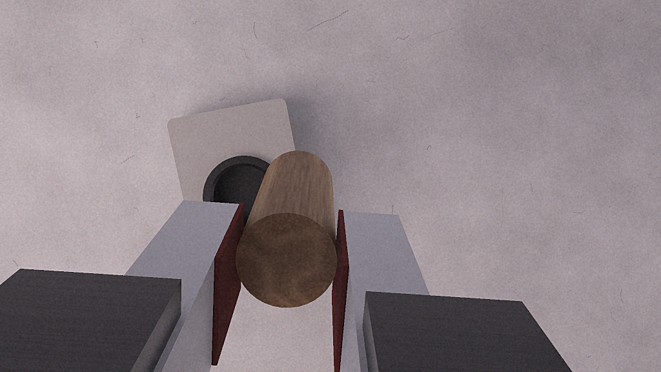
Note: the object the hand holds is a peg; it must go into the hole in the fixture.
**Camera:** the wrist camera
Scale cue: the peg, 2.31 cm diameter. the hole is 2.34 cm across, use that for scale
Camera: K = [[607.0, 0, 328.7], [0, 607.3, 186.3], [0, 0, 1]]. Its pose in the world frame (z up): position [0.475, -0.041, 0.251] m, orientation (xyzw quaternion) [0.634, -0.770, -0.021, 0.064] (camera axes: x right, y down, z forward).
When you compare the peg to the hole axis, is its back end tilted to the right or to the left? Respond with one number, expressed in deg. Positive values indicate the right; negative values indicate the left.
-3

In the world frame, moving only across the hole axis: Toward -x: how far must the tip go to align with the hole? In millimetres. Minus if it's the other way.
4

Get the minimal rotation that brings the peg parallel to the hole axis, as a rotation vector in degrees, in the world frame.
[5, 8, 0]

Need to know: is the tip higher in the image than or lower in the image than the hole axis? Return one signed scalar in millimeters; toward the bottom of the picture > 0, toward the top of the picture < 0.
-8

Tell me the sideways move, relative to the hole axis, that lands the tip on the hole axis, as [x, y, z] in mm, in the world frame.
[-3.8, 20.9, 0.0]

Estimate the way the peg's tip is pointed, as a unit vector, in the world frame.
[0.13, -0.09, -0.99]

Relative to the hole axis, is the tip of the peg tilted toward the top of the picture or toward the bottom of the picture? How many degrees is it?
9° up

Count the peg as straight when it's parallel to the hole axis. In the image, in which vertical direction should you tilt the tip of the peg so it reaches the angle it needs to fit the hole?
Down

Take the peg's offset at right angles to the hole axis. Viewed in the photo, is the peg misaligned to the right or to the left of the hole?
Right

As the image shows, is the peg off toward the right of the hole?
Yes

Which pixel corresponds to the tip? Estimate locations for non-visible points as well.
(298, 184)

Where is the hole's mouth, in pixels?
(244, 197)

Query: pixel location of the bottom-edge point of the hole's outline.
(244, 227)

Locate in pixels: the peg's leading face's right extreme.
(332, 184)

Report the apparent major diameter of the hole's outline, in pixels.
62

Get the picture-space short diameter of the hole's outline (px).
61

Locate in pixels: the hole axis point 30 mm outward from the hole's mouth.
(238, 209)

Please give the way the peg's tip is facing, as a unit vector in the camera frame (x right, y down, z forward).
[-0.01, -0.26, 0.97]

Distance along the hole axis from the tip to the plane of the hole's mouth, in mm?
Unclear from nearly end-on: roughly 19 to 43 mm. A side view would settle it.

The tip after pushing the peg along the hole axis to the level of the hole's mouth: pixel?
(296, 176)

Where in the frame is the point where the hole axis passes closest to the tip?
(239, 207)

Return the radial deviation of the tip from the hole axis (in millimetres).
21
